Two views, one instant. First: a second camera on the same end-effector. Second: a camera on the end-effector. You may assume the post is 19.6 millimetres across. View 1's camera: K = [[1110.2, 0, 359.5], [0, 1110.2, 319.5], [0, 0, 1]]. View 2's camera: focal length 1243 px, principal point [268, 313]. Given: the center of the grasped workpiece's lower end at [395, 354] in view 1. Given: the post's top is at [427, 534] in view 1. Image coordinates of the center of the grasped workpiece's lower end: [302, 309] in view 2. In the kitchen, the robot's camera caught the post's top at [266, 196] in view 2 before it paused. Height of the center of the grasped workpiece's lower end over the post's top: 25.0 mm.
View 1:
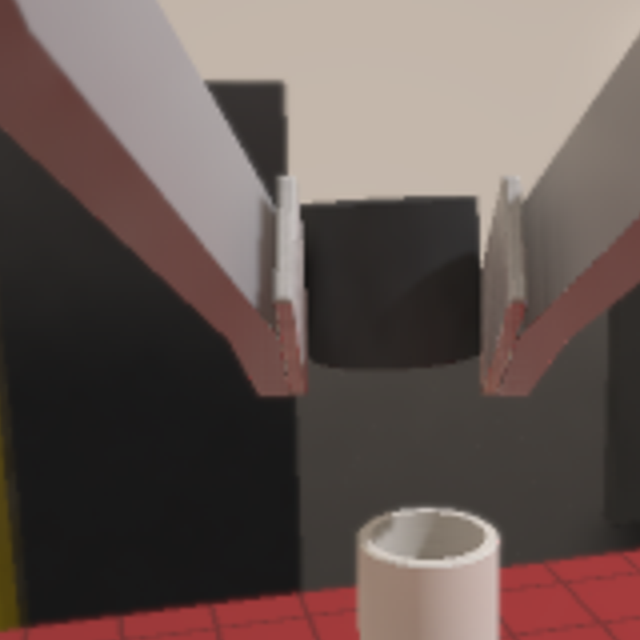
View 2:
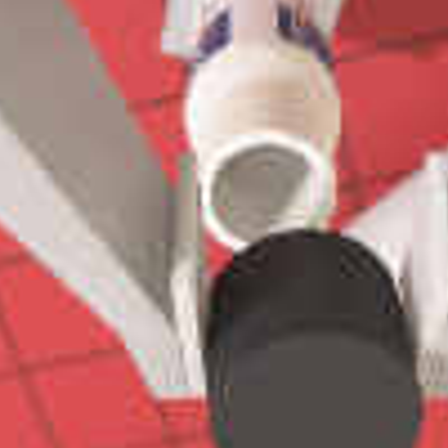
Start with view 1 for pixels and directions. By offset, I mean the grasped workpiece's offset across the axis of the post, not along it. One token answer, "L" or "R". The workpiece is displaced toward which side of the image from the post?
L

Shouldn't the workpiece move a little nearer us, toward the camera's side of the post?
Yes

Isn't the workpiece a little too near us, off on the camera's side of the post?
No

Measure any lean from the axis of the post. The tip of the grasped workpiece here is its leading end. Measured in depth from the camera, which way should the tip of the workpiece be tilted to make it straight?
Away from the camera

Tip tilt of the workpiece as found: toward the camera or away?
As found, the tip is tilted 5° toward the camera.
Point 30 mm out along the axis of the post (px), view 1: [426, 323]
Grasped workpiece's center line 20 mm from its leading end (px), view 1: [388, 206]
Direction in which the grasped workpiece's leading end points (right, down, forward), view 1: [0.05, 0.99, 0.14]
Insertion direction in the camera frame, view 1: [0.02, 0.98, 0.22]
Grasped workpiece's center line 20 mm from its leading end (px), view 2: [316, 415]
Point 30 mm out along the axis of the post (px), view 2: [271, 307]
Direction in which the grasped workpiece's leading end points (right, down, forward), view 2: [-0.05, -0.59, 0.81]
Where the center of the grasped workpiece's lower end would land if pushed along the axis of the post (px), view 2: [295, 217]
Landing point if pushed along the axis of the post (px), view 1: [398, 525]
